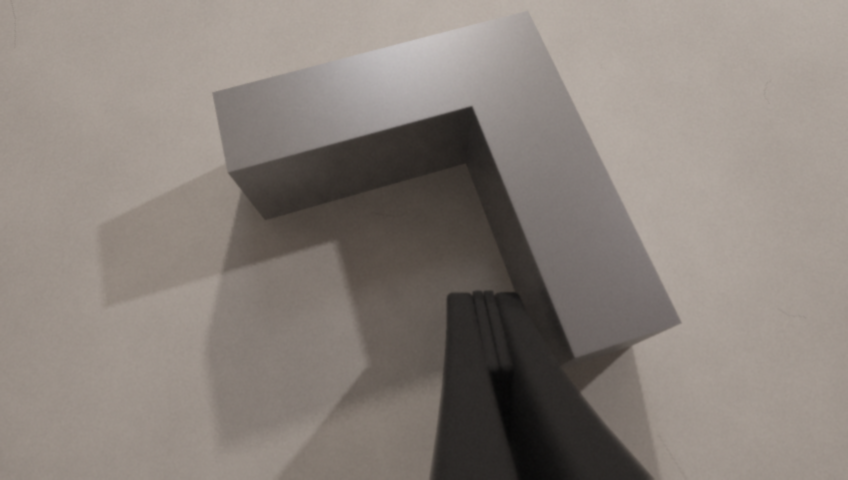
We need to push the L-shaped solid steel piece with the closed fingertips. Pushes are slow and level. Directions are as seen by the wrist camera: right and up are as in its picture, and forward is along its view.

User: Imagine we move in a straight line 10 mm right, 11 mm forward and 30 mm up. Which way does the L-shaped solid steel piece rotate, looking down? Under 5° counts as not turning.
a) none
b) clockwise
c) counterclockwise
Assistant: c

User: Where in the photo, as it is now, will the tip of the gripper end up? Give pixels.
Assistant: [519, 185]

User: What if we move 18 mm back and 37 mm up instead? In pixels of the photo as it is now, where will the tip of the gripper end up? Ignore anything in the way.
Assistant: [493, 126]
